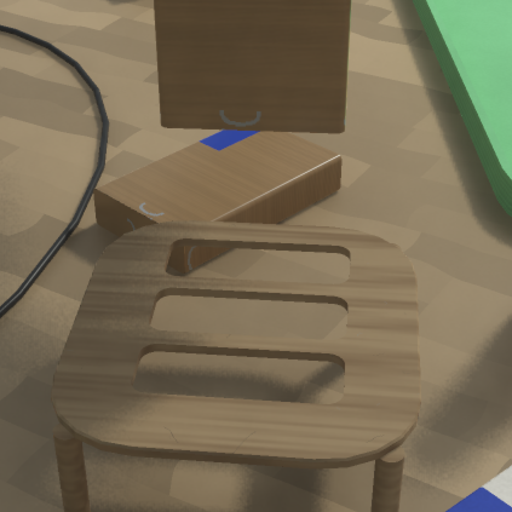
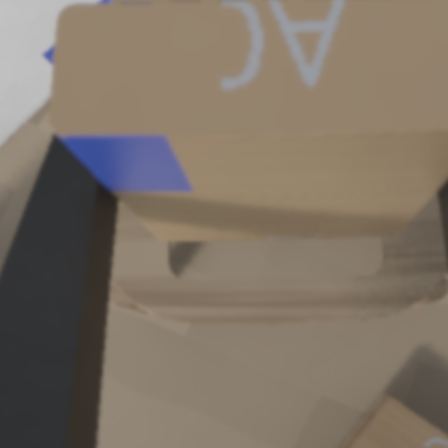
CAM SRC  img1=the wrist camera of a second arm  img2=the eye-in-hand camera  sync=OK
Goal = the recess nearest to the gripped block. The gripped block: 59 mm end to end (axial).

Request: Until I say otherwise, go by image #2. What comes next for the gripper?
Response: It's lined up and straight, so slide it straight in.
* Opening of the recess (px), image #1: (257, 260)
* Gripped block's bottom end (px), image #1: (254, 117)
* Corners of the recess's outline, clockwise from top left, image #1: (172, 237), (351, 246), (349, 284), (161, 275)
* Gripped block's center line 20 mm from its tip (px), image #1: (253, 20)
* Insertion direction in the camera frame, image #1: [0.02, 0.81, 0.59]
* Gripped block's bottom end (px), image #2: (278, 201)
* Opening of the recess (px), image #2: (275, 238)
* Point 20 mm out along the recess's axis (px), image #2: (274, 221)
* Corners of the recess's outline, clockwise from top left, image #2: (168, 200), (381, 195), (385, 274), (168, 279)
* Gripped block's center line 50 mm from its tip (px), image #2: (275, 99)
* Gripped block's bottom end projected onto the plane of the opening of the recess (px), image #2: (279, 234)
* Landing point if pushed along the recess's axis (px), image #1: (254, 262)

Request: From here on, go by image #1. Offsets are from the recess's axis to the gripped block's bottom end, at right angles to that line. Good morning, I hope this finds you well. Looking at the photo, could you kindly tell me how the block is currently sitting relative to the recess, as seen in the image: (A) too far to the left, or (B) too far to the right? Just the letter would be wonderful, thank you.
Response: A
